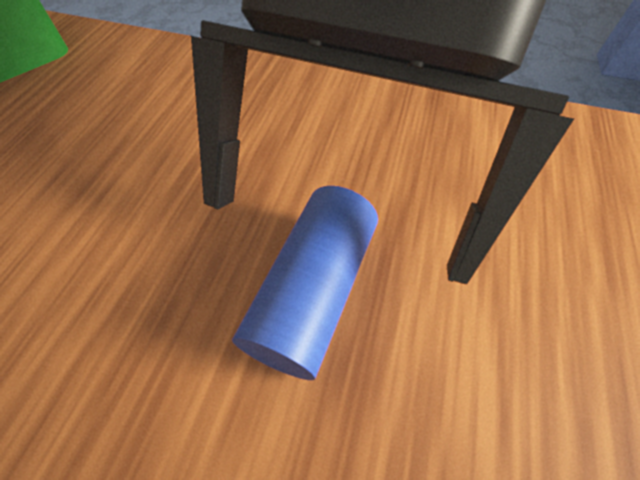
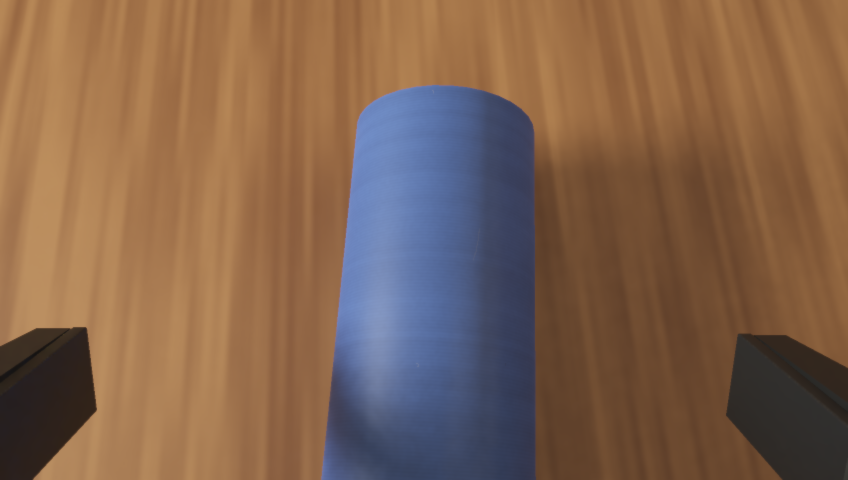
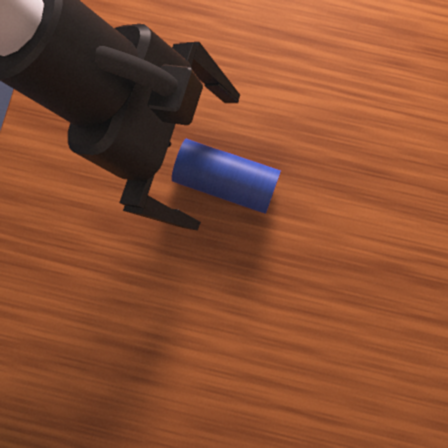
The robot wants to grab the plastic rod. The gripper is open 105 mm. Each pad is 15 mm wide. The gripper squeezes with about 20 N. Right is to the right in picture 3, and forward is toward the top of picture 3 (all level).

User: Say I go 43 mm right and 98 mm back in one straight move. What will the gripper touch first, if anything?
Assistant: The plastic rod
